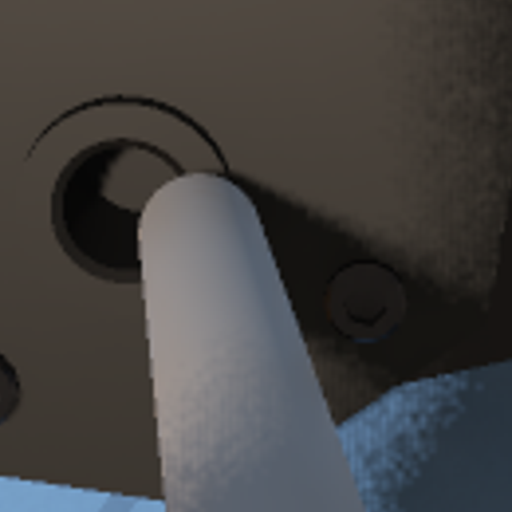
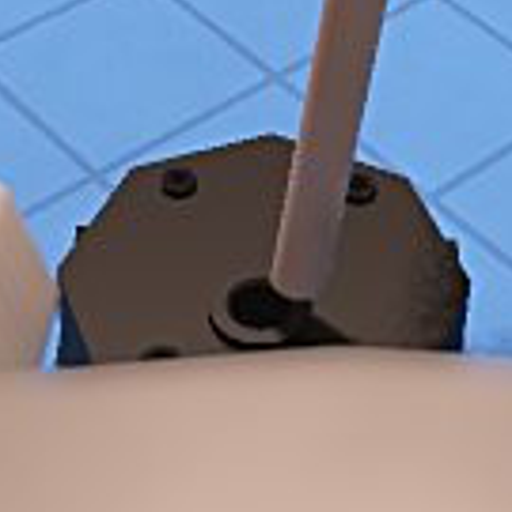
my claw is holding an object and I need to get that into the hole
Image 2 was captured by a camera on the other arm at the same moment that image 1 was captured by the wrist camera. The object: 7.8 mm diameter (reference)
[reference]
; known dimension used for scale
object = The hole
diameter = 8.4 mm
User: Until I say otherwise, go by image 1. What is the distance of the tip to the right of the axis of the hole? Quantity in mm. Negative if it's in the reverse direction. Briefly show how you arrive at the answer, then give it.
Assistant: Tip at x=199, y=235, hole at x=124, y=211
Gap along the axis ≈ 6.3 mm
Pushed straight in, it lands at x=204, y=210
Its miss has a component of 80.2 px right
Scale that way ≈ 15.16 px/mm
Offset = 80.2 / 15.16 = 5.3 mm
Answer: 5.3
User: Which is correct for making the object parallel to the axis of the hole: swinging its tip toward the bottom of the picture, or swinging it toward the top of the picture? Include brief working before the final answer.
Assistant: Tip at x=199, y=235
50 mm back along its center line: x=233, y=383
If it were straight, that would be at x=146, y=495
The difference has a component of 108.8 px toward the top of the picture
At about 19.35 px/mm, that's 108.8 / 19.35 = 5.6 mm
Its rear end leans asin(5.6 / 50) = 6° that way, so its tip points toward the bottom of the picture
Answer: Up
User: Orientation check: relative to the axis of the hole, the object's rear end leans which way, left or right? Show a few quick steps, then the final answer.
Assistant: Tip at x=199, y=235
50 mm back along its center line: x=233, y=383
If it were straight, that would be at x=146, y=495
The difference has a component of 89.3 px right
At about 20.36 px/mm, that's 89.3 / 20.36 = 4.4 mm
Its rear end leans asin(4.4 / 50) = 5° that way, so its tip points left
Answer: Right
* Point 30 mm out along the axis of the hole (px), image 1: x=85, y=343
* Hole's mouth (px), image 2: x=260, y=303
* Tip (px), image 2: x=299, y=280
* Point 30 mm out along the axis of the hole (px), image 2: x=265, y=148
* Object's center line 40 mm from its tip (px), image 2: x=346, y=47
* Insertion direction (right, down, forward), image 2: [-0.06, 0.79, 0.61]
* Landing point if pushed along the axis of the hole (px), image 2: x=297, y=310
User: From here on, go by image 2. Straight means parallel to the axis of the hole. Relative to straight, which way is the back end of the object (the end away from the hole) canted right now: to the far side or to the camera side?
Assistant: Far side
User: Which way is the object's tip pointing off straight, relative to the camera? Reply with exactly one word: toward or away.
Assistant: toward
